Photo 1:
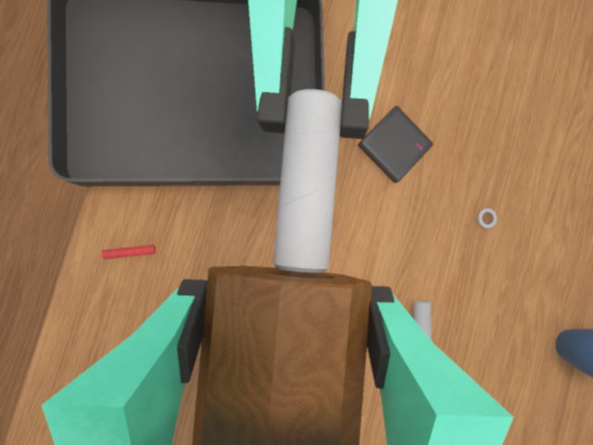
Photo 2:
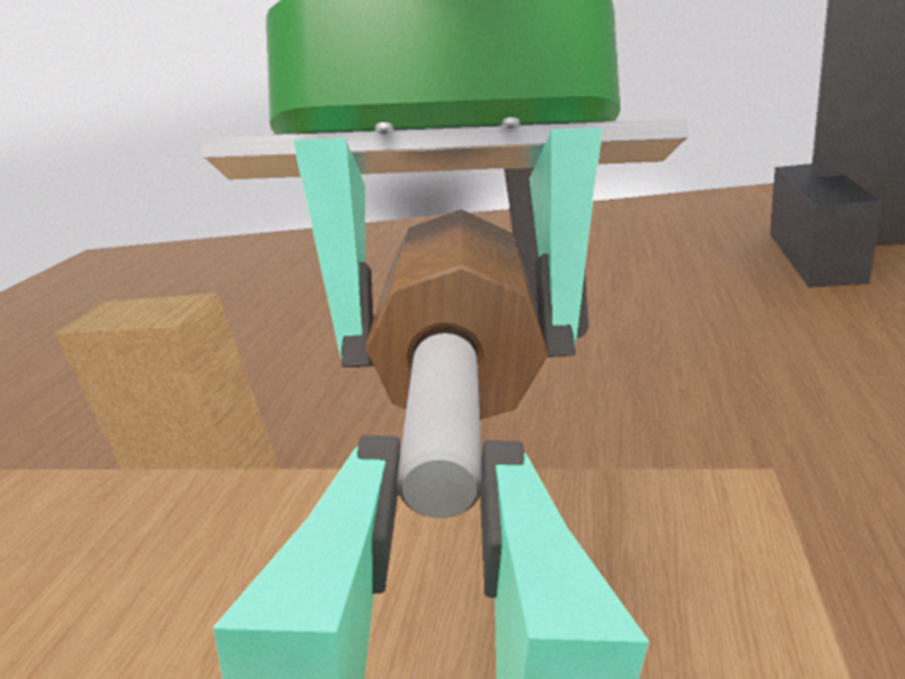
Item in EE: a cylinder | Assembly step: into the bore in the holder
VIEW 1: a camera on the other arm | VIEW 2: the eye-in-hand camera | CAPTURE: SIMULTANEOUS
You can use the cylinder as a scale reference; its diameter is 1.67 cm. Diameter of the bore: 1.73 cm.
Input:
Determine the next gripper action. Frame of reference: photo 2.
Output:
It's lined up and straight, so slide it straight in.
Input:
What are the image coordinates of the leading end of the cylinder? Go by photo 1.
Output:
(300, 270)
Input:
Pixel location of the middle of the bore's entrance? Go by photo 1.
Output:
(300, 274)
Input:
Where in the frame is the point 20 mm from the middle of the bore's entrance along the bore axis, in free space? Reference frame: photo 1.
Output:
(305, 208)
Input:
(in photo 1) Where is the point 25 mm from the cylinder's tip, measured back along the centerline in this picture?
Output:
(307, 187)
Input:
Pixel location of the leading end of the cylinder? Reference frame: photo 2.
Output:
(445, 360)
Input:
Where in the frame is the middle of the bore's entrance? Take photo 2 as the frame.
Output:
(445, 357)
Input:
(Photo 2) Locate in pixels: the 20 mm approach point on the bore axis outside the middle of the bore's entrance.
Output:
(443, 396)
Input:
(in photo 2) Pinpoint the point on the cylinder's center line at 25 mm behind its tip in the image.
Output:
(443, 411)
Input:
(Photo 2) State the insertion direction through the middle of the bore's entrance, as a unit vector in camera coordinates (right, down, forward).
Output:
[-0.01, -0.44, 0.90]
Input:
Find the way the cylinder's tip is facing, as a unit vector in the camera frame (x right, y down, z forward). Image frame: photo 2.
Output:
[-0.01, -0.44, 0.90]
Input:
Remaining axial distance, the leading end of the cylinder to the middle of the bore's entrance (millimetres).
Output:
1.3 mm
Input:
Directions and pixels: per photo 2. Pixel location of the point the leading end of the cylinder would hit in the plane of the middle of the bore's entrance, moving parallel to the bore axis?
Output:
(445, 357)
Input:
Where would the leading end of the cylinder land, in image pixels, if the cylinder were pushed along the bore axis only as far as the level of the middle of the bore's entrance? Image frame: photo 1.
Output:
(300, 274)
